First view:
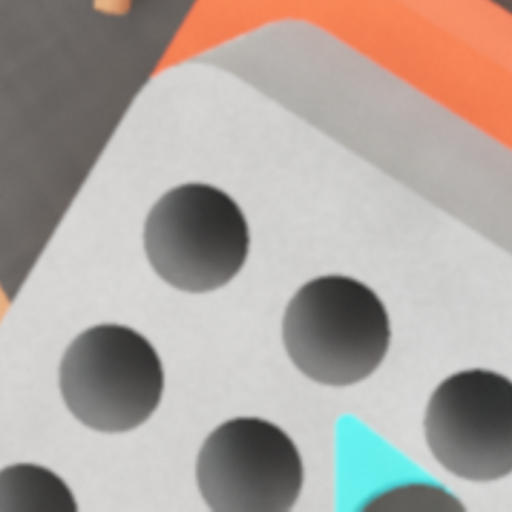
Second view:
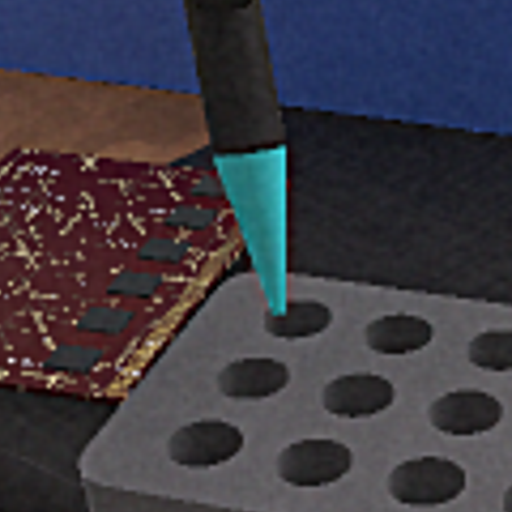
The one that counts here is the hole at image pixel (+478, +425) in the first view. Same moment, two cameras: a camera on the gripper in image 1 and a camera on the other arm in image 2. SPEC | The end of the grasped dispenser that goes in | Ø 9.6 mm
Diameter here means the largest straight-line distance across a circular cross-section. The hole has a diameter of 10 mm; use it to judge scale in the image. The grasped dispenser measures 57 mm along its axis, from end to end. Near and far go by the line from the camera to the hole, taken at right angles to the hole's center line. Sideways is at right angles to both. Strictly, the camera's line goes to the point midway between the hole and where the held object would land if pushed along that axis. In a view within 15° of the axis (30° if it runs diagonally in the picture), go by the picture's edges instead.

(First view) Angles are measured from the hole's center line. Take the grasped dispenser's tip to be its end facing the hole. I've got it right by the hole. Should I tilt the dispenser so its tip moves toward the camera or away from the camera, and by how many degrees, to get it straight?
Tip toward the camera, 12°

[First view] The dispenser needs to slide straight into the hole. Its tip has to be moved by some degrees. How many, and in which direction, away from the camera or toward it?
12 degrees, toward the camera.

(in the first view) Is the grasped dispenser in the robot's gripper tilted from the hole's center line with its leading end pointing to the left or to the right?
left

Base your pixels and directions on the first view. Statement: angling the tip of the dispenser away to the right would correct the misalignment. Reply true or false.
true
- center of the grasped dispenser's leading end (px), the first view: [346, 425]
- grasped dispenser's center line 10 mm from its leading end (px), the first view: [370, 477]
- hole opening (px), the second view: [296, 318]
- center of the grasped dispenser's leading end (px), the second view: [279, 313]
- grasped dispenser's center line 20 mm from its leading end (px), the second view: [251, 162]
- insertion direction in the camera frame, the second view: [0.02, 0.77, 0.64]
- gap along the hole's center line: 7.6 mm
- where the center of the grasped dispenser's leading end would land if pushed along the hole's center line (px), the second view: [286, 360]
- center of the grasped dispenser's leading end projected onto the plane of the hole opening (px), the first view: [367, 387]
